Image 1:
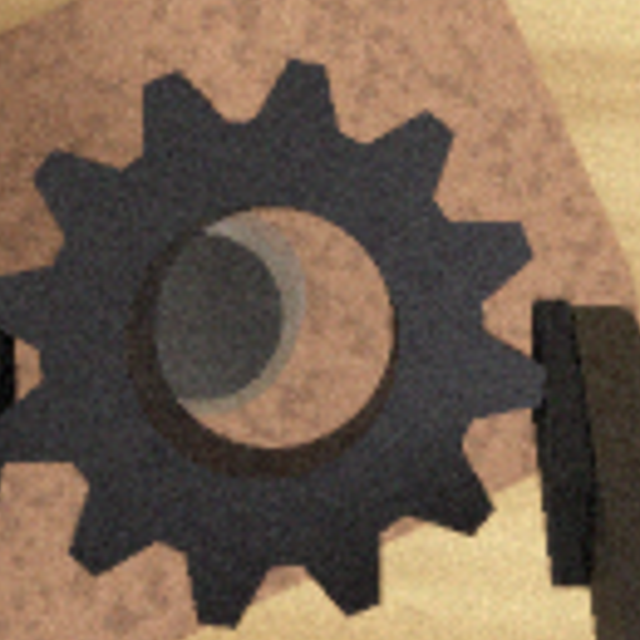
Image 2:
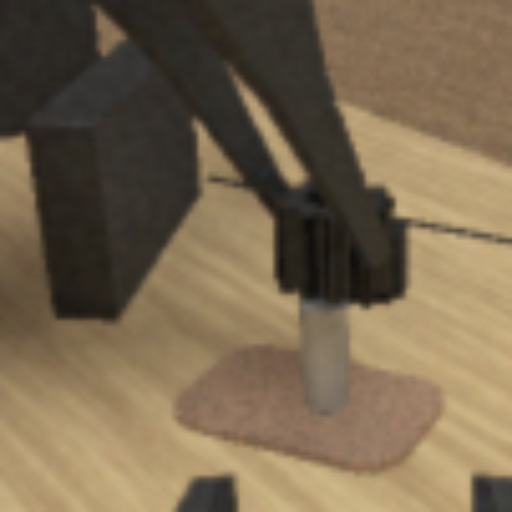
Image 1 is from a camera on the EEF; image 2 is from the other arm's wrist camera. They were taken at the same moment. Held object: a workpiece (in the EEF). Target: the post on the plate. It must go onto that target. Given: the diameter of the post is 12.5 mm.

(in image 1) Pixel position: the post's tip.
(198, 316)

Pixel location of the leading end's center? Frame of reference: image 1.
(273, 327)

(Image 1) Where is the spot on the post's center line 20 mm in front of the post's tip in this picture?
(179, 337)

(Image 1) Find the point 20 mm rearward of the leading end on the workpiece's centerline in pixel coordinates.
(263, 340)

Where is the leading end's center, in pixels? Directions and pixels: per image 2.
(333, 279)

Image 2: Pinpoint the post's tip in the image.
(323, 297)

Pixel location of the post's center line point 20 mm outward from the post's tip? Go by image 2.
(321, 225)

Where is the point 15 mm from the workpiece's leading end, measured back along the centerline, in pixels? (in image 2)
(333, 224)

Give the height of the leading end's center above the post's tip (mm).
7 mm

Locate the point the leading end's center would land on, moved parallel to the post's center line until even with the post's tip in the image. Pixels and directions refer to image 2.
(334, 303)

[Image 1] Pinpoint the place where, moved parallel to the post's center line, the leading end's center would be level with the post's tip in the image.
(276, 320)

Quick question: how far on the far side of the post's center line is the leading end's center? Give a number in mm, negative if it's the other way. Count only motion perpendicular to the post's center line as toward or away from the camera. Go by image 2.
-4

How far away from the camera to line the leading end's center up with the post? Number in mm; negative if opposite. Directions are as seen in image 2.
4
